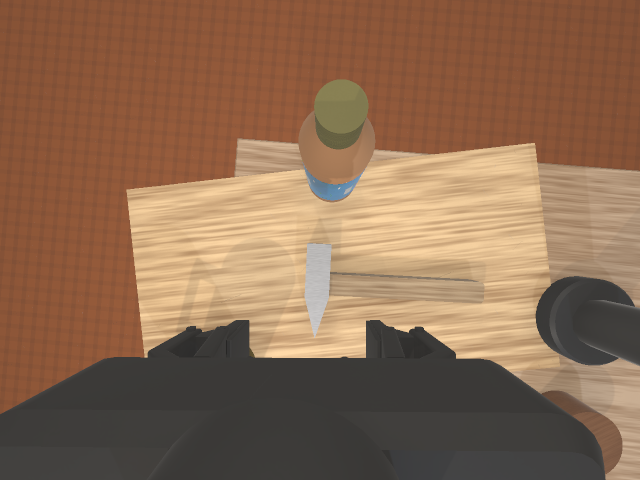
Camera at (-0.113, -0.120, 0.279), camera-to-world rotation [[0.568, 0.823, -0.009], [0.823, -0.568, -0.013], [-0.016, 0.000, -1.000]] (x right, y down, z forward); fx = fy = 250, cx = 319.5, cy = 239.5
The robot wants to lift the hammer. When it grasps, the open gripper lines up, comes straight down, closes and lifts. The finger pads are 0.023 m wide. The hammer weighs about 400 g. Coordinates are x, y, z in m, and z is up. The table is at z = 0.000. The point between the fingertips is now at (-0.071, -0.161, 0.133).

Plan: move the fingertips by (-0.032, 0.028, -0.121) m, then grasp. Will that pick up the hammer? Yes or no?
Yes
